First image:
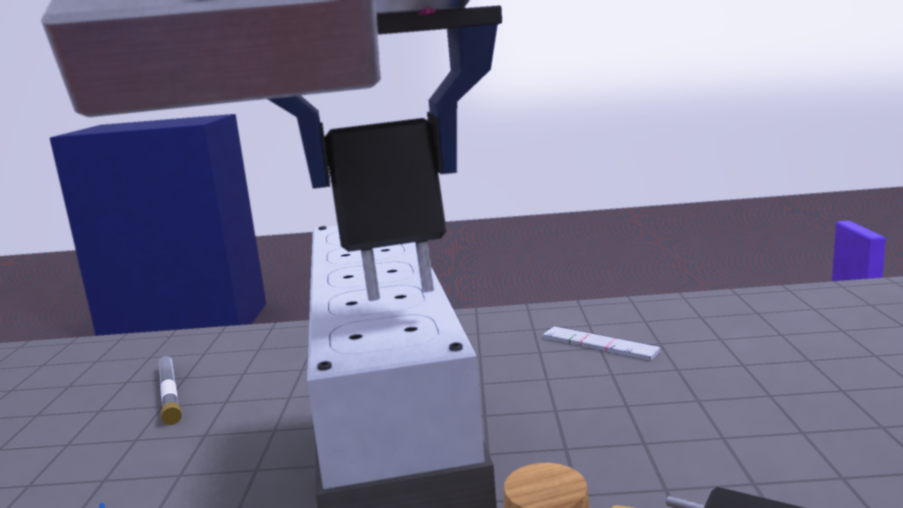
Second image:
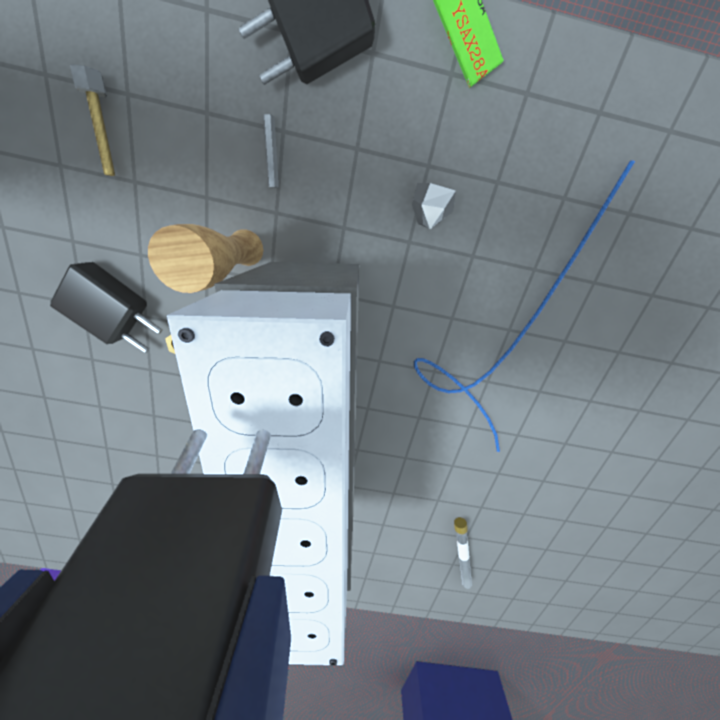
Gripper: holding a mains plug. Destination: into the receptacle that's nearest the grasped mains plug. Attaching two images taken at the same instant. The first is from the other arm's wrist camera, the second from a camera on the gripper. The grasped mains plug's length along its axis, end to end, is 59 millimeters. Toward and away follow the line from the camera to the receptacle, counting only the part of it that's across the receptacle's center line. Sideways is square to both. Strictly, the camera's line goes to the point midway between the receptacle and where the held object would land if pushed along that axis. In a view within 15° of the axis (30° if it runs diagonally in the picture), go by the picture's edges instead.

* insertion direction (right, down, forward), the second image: [0.01, -0.40, 0.92]
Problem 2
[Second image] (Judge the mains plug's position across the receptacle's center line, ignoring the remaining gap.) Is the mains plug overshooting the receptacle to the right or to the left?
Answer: left
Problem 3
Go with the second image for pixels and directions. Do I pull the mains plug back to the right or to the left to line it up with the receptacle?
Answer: right
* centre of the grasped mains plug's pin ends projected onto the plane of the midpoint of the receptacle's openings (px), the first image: (404, 323)
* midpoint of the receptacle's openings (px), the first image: (383, 333)
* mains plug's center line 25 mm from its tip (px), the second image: (198, 516)
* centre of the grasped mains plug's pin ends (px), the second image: (232, 432)
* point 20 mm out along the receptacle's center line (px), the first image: (377, 277)
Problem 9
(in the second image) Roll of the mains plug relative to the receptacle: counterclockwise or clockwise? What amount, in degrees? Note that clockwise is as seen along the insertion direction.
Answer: 0°
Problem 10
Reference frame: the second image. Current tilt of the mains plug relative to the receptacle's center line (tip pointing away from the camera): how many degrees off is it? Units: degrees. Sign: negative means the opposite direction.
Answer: -11
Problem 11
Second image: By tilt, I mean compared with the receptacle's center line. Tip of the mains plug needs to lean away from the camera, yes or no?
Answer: Yes
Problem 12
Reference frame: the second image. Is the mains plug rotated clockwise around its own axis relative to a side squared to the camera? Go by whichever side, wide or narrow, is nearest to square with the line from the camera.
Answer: no
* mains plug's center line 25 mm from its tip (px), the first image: (391, 225)
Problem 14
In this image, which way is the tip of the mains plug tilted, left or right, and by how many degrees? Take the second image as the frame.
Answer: Left, 8 degrees
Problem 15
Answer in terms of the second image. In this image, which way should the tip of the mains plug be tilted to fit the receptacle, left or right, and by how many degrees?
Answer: Right, 8 degrees
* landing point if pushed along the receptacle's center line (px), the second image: (244, 413)
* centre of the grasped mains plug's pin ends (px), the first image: (401, 296)
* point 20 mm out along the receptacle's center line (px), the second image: (245, 438)
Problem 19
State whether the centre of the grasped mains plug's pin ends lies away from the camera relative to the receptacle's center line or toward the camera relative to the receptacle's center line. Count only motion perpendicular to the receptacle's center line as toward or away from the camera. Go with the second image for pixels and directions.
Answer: away
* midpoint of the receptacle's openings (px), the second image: (266, 399)
